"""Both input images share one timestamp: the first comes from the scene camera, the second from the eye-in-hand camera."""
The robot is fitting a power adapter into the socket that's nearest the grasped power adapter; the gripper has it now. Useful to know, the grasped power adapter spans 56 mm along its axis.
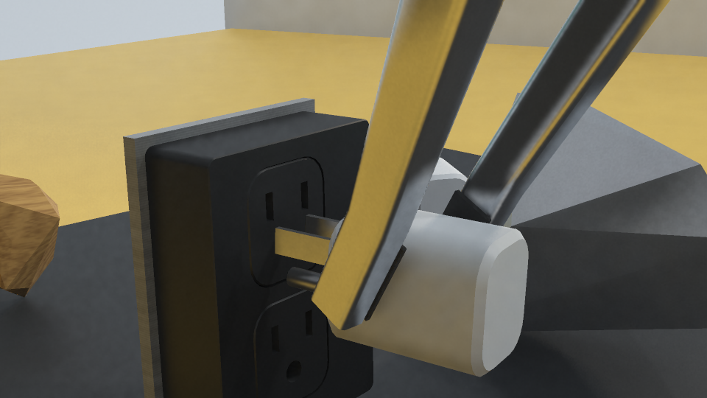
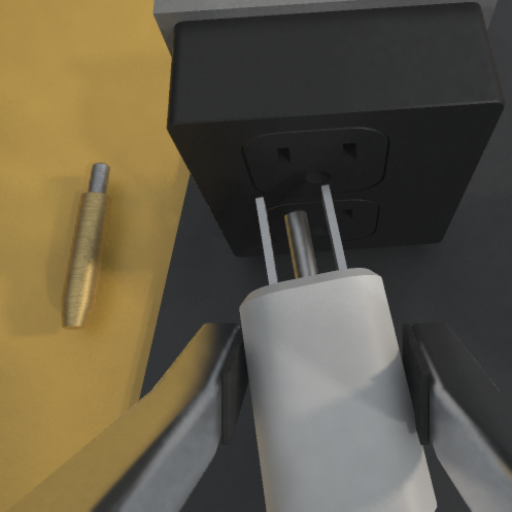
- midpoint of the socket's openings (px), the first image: [288, 221]
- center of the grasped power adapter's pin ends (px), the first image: [290, 253]
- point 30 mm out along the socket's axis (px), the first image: [384, 243]
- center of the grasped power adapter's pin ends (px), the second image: [293, 203]
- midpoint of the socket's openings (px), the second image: [317, 165]
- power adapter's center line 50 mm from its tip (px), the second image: [347, 486]
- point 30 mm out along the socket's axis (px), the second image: [327, 321]
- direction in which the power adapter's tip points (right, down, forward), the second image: [-0.20, -0.87, 0.44]
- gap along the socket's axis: 5.5 mm
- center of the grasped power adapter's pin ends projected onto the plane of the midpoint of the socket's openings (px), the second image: [292, 179]
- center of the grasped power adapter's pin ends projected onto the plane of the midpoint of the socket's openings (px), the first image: [274, 249]

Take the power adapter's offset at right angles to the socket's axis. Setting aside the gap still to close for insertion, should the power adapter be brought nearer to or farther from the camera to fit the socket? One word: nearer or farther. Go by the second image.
nearer

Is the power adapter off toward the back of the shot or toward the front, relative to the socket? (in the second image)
Toward the back

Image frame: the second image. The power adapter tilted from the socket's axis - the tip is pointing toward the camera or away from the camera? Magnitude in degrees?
toward, 2°

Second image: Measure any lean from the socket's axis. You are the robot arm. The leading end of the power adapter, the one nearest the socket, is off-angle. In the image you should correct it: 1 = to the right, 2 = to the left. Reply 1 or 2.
1

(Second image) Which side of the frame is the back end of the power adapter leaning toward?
Right

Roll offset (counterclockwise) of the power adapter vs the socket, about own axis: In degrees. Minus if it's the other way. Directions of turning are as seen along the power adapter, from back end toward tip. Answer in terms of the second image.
-1

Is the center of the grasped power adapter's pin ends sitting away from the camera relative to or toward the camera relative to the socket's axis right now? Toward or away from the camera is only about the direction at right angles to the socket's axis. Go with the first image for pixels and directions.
toward

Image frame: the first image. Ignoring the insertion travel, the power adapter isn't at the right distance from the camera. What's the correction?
Move it farther from the camera.
